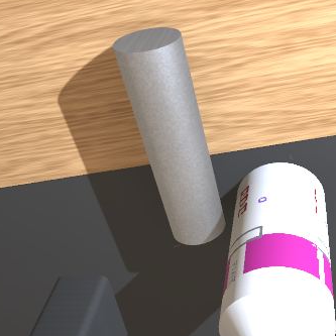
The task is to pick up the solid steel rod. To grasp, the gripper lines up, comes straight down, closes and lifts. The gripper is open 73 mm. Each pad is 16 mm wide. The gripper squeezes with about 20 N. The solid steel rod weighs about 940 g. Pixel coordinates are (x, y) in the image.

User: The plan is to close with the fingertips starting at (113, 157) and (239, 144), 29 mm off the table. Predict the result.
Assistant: It slips out of the fingers as they lift.
